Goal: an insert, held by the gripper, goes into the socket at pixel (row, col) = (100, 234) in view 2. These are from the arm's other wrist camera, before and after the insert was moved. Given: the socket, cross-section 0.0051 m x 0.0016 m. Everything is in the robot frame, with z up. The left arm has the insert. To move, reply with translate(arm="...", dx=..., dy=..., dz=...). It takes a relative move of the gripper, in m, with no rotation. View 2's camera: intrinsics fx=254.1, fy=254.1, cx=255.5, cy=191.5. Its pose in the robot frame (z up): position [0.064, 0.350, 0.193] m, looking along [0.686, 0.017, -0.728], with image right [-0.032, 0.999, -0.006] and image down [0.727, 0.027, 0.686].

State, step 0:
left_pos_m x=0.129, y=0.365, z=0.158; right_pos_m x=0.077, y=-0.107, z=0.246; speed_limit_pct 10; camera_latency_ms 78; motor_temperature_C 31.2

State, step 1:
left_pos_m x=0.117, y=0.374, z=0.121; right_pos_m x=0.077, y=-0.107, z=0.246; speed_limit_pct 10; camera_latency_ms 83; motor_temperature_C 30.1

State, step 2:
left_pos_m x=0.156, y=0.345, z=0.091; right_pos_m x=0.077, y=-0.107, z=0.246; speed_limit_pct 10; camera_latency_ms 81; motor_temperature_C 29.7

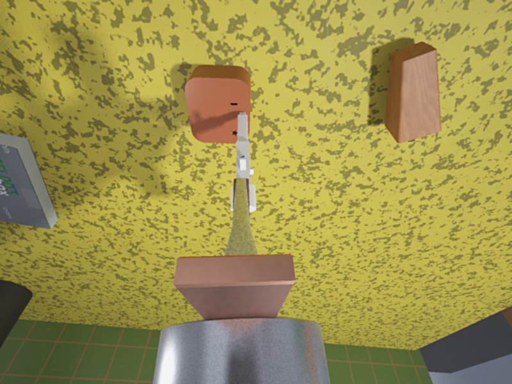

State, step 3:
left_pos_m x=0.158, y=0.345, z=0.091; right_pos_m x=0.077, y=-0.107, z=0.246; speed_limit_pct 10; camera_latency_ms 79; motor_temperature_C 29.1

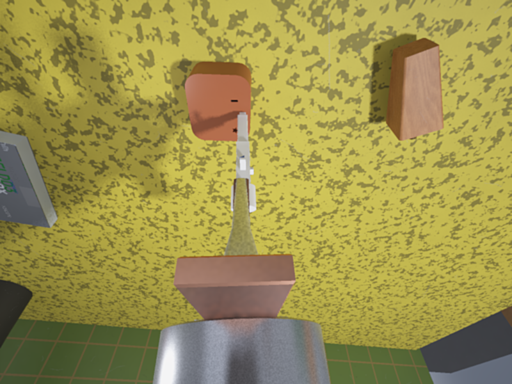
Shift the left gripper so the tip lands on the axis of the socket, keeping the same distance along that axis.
translate(arm="left", dx=-0.008, dy=-0.005, dz=0.000)
